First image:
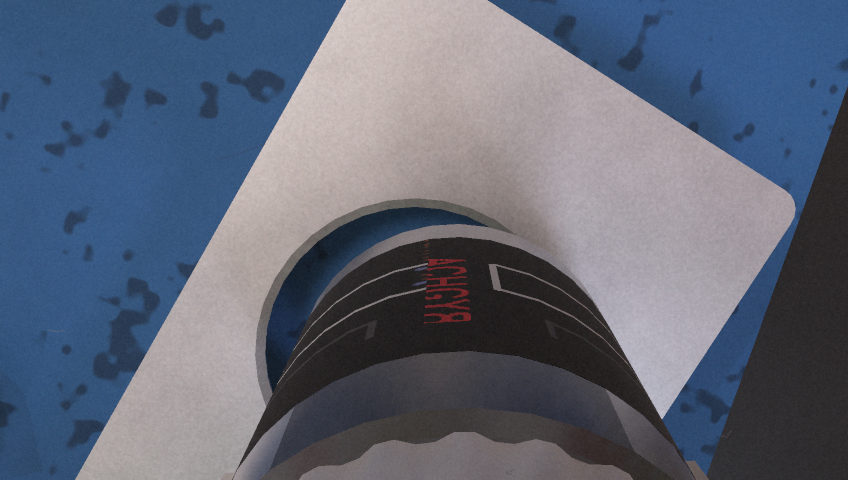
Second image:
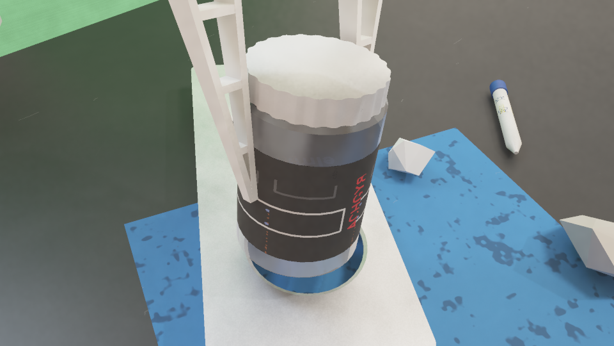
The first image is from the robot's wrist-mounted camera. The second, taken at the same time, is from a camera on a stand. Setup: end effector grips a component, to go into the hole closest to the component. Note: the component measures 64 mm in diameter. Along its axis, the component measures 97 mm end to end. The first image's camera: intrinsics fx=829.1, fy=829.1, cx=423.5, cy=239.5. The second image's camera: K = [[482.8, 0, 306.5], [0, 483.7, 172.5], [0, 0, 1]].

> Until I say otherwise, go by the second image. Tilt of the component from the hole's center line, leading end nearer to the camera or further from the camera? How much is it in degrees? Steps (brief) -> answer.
If it were straight, the component would be seen about 39° from end-on
It's seen about 46° from end-on
Its back end leans 46 - 39 = 7° further from the camera, so its leading end points nearer to the camera
Final answer: 7° nearer

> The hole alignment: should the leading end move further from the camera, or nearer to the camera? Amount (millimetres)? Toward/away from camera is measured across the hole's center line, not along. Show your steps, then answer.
The second image: leading end at [297, 233], hole at [306, 241]
The first image: leading end at [454, 373], hole at [413, 353]
Let g be the gap along the axis, d the offset away from the second image's camera, and s the offset to the right in the second image
s ≈ -5.3 mm
In the second image it looks 4.0 mm out along the axis: 0.62 g + 0.79 d + 0.01 s = 4.0
In the first image it looks 7.4 mm across the axis (right is positive): -0.84 d - 0.54 s = 7.4
Solving: g = 13.4 mm, d = -5.4 mm
Final answer: 5.4 mm further

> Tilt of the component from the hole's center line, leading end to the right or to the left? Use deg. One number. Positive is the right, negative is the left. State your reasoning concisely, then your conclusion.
Leading end at [297, 233]
50 mm back along its center line: [306, 156]
If it were straight, that would be at [302, 164]
The difference has a component of 2.8 px to the right
At about 2.15 px/mm, that's 2.8 / 2.15 = 1.3 mm
Its back end leans asin(1.3 / 50) = 1° that way, so its leading end points to the left
Final answer: -1

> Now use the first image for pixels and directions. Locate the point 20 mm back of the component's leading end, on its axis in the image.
[456, 417]

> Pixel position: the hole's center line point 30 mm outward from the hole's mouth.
[424, 404]

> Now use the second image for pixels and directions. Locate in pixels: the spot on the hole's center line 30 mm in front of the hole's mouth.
[309, 205]

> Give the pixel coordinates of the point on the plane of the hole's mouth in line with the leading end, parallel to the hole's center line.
[295, 248]

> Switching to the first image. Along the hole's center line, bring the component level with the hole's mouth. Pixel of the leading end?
[447, 353]

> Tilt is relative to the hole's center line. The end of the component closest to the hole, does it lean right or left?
It leans right.

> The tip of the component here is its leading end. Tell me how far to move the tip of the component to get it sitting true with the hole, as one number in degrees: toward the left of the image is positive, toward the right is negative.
7°

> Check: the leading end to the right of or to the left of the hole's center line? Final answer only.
Right

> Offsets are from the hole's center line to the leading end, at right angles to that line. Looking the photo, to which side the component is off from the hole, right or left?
Right
